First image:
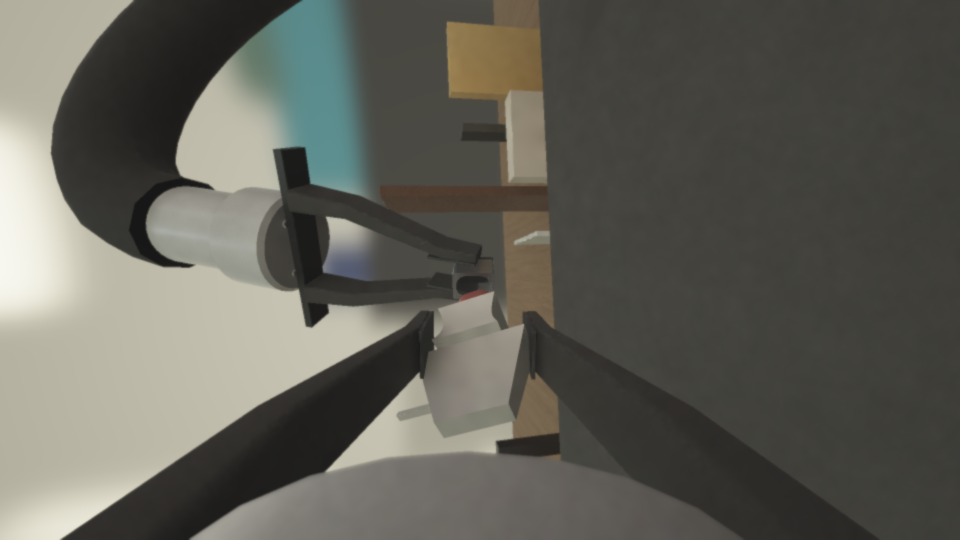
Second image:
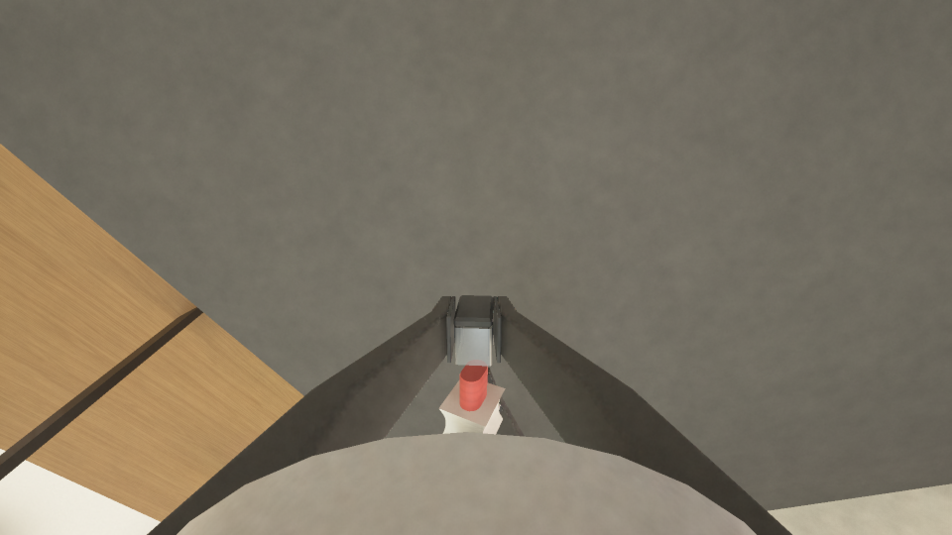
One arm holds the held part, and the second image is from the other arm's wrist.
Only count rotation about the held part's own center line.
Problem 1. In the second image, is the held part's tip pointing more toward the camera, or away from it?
Toward
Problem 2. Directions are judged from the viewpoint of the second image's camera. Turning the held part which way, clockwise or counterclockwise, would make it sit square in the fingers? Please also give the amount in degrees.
Counterclockwise, 20.1°
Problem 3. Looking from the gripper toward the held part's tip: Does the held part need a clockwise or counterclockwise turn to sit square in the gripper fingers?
Clockwise
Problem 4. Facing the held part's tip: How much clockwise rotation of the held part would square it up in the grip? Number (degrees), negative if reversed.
-20.1
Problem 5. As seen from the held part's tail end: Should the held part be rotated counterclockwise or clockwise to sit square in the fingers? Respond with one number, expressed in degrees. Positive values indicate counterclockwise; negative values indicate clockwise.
-20.1
